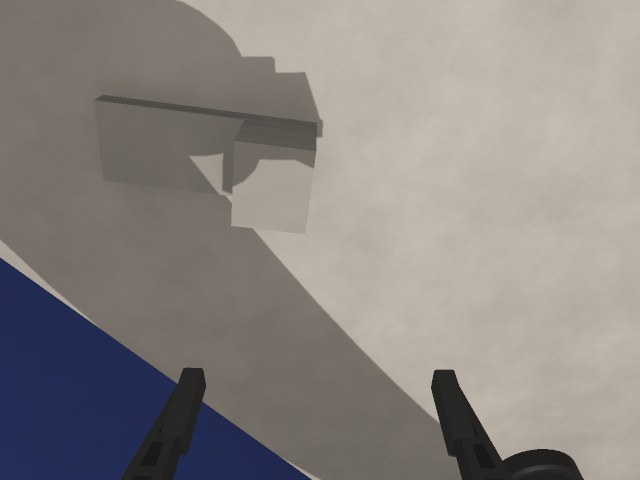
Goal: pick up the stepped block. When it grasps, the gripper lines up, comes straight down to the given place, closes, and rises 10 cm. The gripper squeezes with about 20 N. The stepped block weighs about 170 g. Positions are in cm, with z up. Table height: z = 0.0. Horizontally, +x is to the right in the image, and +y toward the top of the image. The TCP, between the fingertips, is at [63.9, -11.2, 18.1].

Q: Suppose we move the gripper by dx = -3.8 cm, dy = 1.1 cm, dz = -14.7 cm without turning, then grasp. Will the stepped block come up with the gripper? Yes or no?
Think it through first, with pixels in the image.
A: Open fingertips: [193, 175] and [319, 176]
Their height above the table: 3.4 cm
Way in: clear.
The fingers overlap it by 1.8 cm from their tips.
Width at the pads: 4.5 cm
Once gripped, the pads press on it about 5° from head-on.
Weight: about 170 g
Center of mass: [240, 163], 2.2 cm horizontally from the middle of where it's gripped
The pads can hold that.
Answer: Yes

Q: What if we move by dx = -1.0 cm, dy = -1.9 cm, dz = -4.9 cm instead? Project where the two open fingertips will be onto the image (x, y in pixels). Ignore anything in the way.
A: [213, 322] and [382, 323]
